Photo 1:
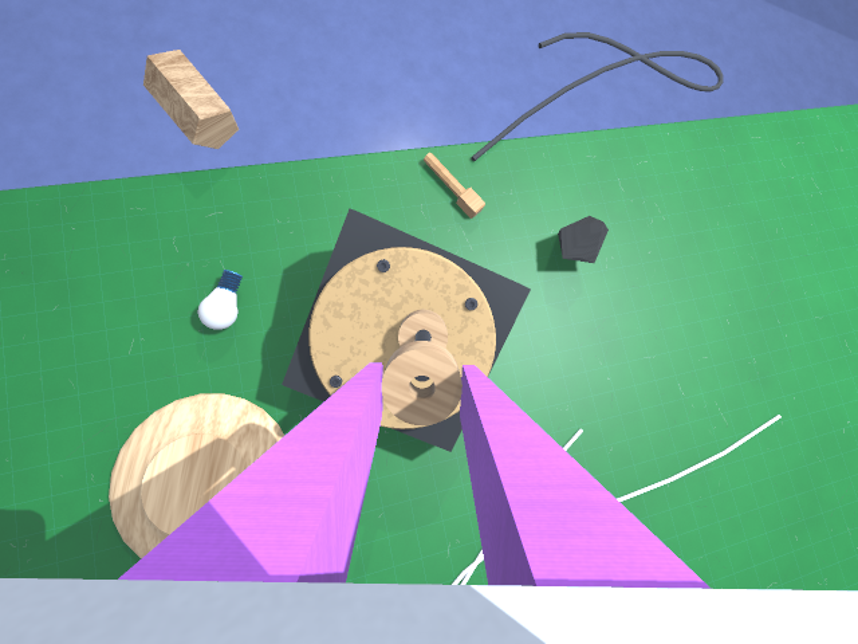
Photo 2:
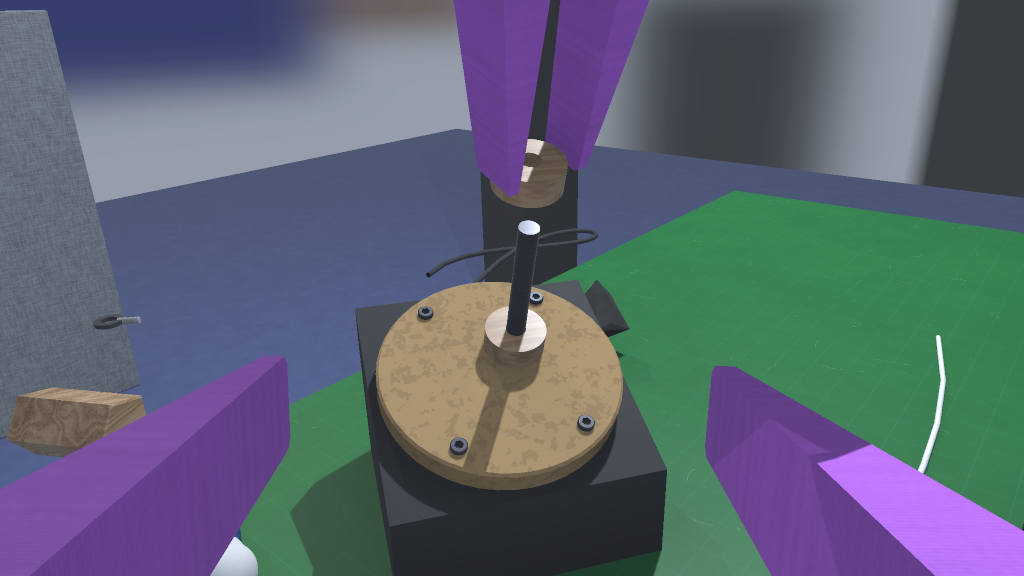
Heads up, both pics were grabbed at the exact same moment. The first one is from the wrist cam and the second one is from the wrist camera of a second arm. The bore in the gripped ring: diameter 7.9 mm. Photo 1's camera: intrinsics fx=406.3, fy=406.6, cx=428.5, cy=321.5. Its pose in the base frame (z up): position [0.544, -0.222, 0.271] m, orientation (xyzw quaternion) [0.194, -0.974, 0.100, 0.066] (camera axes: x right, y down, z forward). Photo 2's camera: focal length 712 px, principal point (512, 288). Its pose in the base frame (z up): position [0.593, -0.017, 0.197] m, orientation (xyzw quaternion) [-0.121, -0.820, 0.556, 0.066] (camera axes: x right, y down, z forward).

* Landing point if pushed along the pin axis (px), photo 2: (522, 221)
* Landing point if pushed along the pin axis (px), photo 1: (422, 362)
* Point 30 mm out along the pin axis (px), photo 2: (539, 152)
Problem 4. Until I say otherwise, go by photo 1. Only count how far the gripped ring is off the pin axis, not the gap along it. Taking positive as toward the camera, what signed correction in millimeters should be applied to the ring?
-3.6 mm
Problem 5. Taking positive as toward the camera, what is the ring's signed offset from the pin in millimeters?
+3.6 mm
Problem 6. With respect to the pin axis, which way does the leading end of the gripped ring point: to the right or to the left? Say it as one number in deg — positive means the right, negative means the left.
0
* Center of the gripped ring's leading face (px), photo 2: (527, 185)
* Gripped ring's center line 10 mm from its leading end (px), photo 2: (530, 159)
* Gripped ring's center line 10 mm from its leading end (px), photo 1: (421, 388)
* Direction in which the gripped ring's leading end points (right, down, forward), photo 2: [-0.09, 0.71, 0.70]
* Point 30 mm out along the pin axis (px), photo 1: (421, 406)
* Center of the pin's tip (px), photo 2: (529, 227)
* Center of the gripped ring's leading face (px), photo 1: (422, 376)
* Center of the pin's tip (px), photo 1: (422, 372)
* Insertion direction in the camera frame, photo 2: [-0.09, 0.71, 0.70]
